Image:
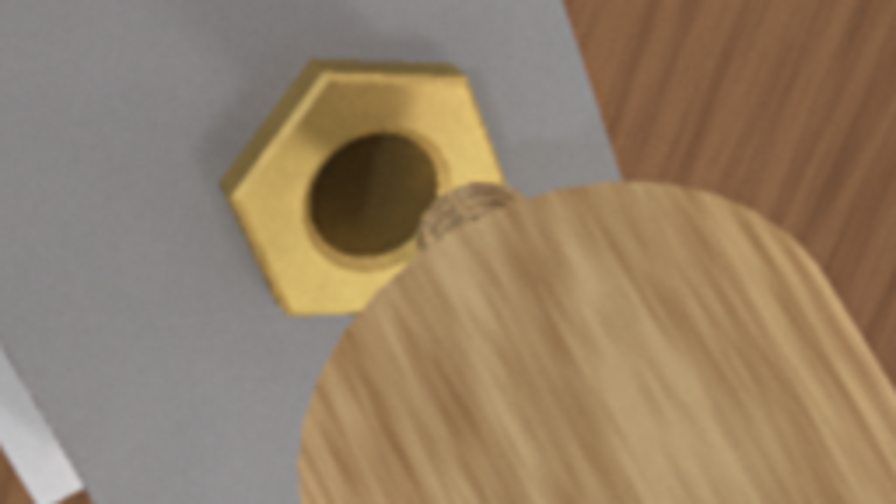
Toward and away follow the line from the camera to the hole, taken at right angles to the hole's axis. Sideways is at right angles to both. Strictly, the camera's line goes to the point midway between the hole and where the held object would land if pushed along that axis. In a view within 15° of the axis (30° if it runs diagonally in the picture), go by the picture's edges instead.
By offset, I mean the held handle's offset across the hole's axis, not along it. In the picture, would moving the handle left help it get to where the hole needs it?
Yes
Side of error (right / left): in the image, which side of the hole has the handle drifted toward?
Right
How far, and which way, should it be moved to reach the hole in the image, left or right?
3 mm left
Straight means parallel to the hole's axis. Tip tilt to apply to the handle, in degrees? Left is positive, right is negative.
+8°
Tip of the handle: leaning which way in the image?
Right
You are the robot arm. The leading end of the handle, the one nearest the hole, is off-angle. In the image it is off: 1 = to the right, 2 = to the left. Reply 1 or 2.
1
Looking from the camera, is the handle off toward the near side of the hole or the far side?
Far side
